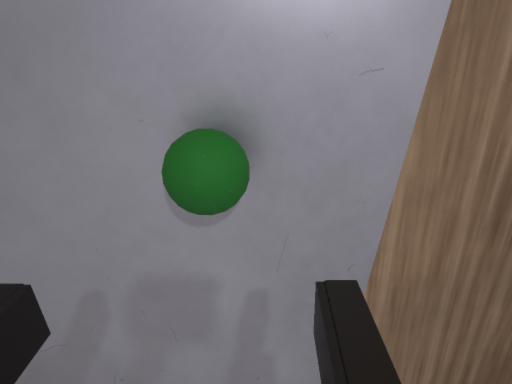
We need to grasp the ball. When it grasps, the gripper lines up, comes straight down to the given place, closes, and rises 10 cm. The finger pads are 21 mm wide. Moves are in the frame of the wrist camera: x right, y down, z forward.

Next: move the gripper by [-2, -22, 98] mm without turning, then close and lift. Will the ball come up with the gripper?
No

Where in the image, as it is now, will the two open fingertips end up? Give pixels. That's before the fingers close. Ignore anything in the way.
[141, 217] and [281, 214]

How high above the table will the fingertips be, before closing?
25 mm

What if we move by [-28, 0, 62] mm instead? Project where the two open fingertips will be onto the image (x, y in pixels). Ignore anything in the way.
[66, 265] and [235, 263]

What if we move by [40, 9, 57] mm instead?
[200, 286] and [378, 284]
